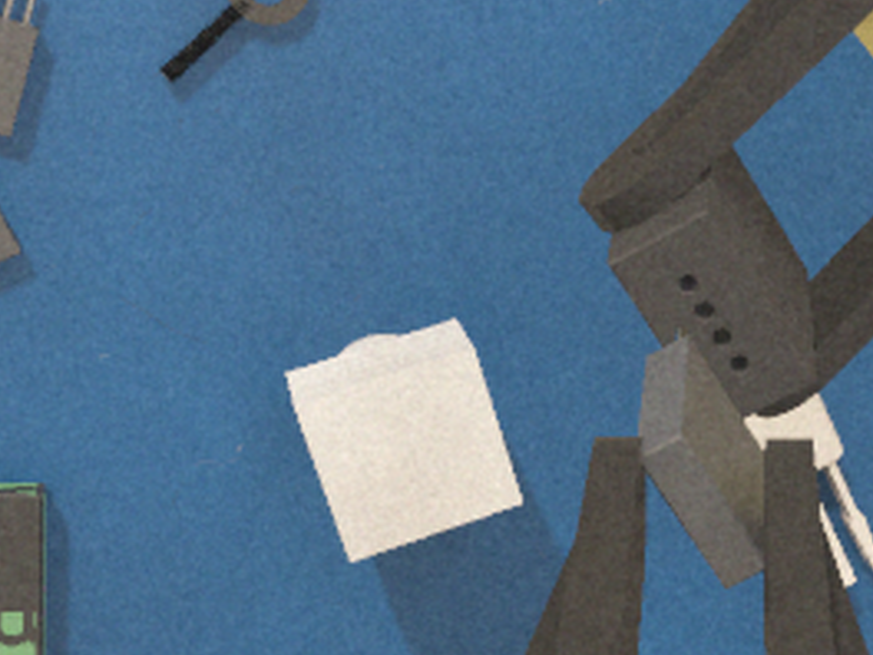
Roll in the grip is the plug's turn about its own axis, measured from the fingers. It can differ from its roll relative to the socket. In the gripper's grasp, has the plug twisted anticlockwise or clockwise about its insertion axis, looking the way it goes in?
Anticlockwise
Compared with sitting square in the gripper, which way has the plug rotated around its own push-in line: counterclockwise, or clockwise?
It has rotated counterclockwise, by 30.4 degrees.
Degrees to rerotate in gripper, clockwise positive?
+30.4°
